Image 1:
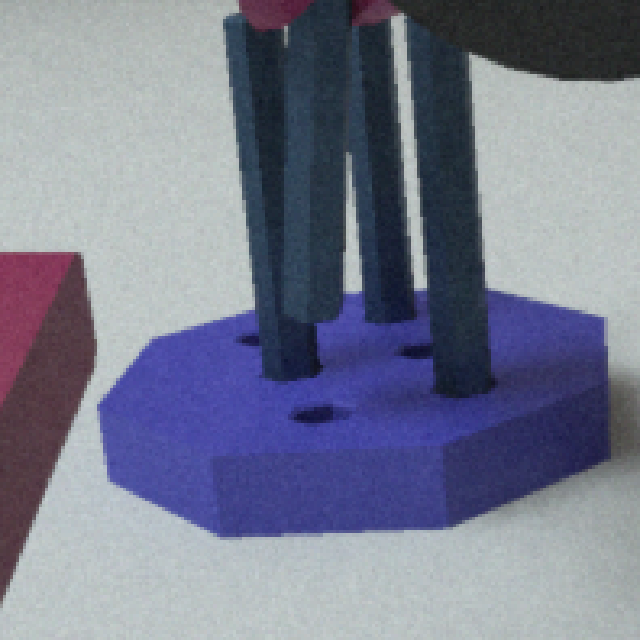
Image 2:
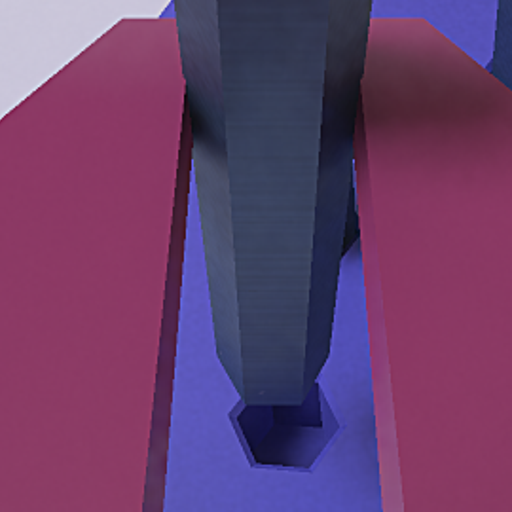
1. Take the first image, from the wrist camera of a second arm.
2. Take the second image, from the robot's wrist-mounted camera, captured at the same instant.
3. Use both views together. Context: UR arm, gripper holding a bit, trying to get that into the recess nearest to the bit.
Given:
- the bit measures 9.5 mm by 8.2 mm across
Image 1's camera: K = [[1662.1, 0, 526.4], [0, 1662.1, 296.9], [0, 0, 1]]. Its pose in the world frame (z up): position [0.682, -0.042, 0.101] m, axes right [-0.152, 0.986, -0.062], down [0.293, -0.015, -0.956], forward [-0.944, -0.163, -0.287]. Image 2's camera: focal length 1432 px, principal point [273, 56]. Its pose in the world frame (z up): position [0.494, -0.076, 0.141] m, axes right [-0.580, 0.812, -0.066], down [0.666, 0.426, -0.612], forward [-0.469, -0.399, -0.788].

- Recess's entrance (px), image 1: [322, 412]
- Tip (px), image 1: [313, 313]
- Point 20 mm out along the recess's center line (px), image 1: [309, 286]
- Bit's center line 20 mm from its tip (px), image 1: [316, 187]
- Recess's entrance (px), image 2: [287, 419]
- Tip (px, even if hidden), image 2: [273, 357]
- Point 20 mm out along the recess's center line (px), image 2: [273, 320]
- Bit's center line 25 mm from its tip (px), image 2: [273, 256]
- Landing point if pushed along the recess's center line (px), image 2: [284, 435]
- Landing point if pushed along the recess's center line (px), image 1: [323, 415]
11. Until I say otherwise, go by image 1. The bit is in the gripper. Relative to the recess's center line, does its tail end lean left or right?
Right
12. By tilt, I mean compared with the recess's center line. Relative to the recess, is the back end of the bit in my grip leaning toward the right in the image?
Yes
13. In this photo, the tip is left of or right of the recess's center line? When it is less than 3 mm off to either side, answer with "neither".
neither
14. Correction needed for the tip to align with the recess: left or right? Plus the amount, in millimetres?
0 mm
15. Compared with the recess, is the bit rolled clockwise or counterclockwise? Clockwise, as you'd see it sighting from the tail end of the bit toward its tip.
Counterclockwise
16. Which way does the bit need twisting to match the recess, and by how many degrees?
Clockwise, 6°
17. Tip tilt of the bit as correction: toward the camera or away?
As correction, the tip should be tilted 8° toward the camera.
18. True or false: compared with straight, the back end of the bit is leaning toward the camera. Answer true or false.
true
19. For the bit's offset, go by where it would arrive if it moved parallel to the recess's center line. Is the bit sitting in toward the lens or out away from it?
in
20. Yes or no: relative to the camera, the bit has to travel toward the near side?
No
